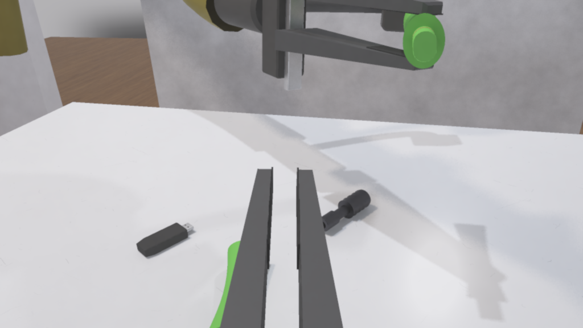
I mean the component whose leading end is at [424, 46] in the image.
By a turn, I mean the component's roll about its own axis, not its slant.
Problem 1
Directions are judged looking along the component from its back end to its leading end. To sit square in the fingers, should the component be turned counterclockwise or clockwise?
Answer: Counterclockwise
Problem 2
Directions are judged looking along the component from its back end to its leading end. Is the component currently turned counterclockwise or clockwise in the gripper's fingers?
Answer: Clockwise
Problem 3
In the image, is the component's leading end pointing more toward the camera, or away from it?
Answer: Toward
